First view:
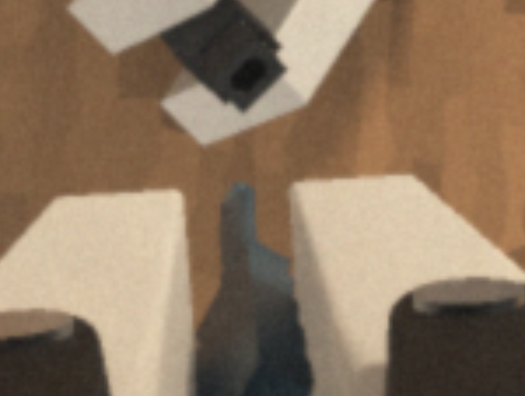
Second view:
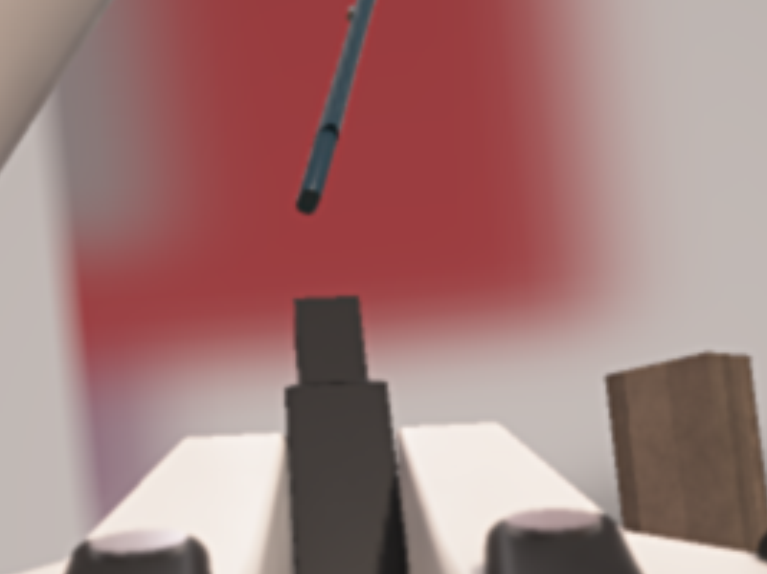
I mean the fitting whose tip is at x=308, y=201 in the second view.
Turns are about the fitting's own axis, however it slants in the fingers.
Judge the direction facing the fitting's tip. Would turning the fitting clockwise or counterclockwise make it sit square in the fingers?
clockwise

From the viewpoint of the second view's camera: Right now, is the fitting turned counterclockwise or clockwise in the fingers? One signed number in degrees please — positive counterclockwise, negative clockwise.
32
